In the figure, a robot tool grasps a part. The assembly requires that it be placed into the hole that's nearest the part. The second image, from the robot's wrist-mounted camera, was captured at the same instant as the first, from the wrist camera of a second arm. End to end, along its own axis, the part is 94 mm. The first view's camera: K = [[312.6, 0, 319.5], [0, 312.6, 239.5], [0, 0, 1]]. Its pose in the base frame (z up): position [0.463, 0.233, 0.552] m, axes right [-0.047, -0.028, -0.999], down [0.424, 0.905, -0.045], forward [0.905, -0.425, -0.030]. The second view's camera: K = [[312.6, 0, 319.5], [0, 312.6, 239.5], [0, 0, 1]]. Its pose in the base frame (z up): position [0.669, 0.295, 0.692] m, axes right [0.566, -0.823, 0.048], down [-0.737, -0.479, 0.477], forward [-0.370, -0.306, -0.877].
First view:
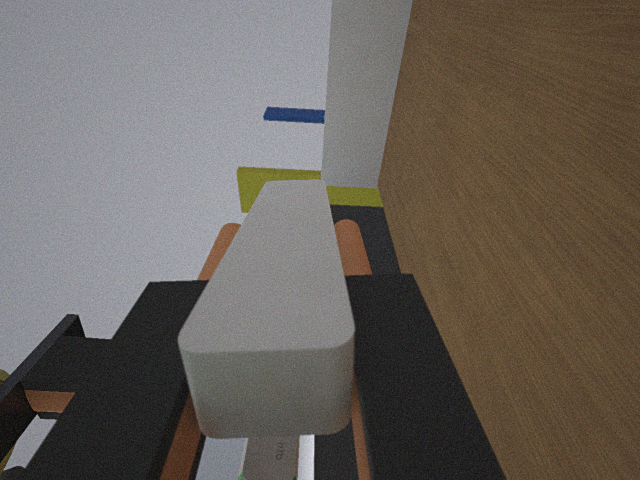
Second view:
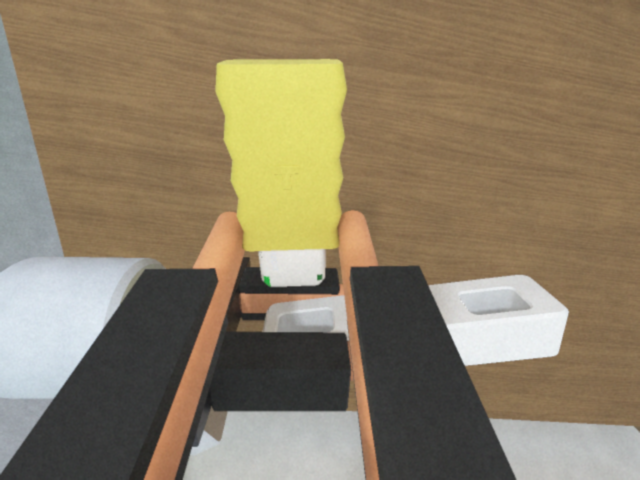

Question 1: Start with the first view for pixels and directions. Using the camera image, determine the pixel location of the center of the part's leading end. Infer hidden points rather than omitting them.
(273, 436)
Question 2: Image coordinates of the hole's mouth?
(273, 365)
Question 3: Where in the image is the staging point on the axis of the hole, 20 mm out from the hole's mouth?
(278, 410)
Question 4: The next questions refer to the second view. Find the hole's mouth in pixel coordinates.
(305, 321)
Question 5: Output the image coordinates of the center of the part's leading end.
(294, 274)
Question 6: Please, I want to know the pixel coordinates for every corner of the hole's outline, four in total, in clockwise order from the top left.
(279, 313), (331, 307), (333, 330), (275, 336)
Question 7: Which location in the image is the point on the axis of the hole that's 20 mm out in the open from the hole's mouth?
(299, 291)
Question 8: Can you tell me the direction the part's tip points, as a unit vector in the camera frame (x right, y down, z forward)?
[0.00, 0.83, 0.56]
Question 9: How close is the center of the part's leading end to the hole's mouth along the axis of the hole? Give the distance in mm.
31.8 mm
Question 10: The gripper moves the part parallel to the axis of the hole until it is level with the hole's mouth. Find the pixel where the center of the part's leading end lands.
(303, 324)
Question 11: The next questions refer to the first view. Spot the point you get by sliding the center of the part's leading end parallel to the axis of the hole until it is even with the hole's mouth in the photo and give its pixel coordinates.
(265, 367)
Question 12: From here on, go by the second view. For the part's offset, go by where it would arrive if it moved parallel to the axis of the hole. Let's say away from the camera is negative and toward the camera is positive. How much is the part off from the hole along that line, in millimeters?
+2.3 mm
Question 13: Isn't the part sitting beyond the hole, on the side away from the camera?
No
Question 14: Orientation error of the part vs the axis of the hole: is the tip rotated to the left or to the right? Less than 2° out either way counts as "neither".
Left
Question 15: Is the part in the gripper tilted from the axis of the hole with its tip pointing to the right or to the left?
Left
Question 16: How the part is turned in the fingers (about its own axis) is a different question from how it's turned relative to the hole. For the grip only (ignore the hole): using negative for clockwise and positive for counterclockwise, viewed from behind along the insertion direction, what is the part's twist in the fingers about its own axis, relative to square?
2°
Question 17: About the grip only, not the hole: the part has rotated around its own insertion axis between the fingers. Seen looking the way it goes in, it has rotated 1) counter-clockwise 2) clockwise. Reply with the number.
1
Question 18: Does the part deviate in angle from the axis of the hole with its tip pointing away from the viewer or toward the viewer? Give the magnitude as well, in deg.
Away, 10°
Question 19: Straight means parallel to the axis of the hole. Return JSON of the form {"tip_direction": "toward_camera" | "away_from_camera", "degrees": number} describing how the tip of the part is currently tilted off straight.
{"tip_direction": "away_from_camera", "degrees": 10}
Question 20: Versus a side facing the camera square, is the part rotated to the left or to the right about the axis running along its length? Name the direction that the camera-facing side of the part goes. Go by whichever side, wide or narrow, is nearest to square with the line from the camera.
Left
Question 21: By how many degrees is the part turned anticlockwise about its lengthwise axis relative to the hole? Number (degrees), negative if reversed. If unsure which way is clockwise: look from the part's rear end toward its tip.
1
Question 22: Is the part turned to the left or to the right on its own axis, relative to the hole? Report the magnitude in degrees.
Right, 1°
